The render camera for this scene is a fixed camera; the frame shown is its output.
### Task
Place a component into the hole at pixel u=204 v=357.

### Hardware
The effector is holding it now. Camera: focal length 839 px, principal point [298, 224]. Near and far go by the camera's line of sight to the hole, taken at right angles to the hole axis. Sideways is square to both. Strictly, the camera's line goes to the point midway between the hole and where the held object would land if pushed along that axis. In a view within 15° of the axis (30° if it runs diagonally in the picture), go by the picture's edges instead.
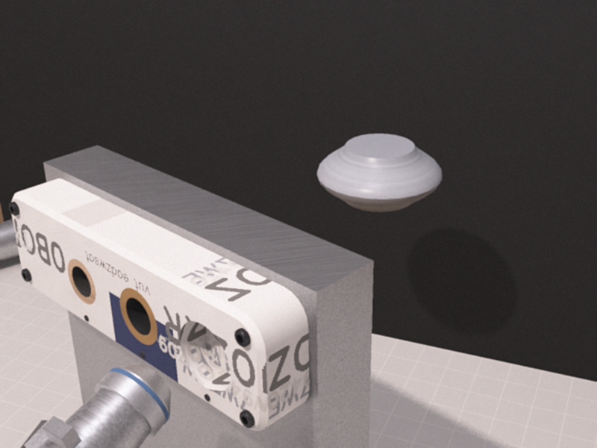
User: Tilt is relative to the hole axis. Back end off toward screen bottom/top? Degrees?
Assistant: Toward screen bottom, 18.3°
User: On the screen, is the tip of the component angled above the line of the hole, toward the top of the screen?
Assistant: Yes
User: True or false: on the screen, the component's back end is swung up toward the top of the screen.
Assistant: False
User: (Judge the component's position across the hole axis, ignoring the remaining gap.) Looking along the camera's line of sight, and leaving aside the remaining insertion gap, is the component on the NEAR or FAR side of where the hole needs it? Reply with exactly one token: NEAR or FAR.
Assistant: FAR
